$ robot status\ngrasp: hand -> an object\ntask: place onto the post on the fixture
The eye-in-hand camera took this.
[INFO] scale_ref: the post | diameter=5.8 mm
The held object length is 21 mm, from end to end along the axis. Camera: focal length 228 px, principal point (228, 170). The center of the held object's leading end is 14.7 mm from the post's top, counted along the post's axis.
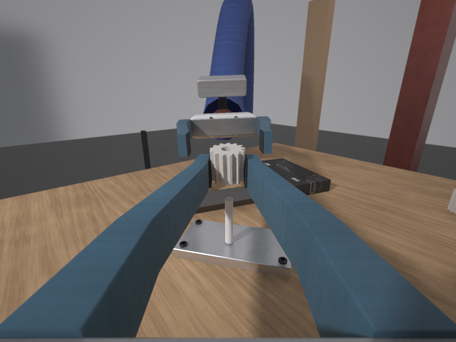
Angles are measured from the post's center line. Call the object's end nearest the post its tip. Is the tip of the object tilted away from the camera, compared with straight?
Yes
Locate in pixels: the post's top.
(229, 197)
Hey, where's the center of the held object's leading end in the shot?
(228, 177)
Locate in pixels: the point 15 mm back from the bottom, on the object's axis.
(227, 157)
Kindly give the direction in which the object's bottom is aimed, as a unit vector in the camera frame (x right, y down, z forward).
[0.03, 0.90, 0.44]
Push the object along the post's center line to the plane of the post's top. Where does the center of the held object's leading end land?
(228, 197)
